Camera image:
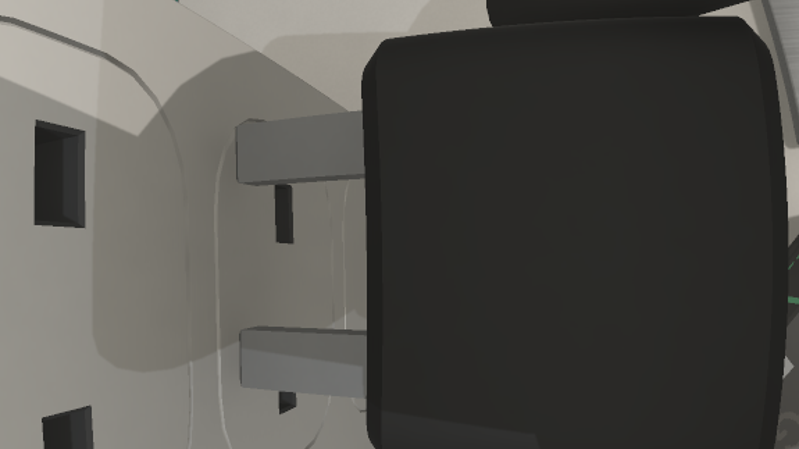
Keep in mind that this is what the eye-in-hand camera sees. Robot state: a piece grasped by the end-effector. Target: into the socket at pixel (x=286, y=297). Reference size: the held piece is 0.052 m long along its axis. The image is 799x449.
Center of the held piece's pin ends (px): (244, 256)
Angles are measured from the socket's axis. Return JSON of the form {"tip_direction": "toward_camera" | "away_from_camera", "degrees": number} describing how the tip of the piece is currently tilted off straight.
{"tip_direction": "away_from_camera", "degrees": 2}
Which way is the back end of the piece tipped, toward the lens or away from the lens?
Toward the lens
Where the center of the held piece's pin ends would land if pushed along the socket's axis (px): (233, 256)
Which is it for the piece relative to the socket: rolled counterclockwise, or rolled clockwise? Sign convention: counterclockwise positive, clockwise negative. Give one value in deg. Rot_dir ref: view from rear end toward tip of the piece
1
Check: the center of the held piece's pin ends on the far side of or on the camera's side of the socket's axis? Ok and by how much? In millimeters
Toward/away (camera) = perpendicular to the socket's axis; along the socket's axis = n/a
Camera's side, 13.9 mm
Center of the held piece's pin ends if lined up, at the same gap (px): (296, 297)
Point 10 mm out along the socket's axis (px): (359, 297)
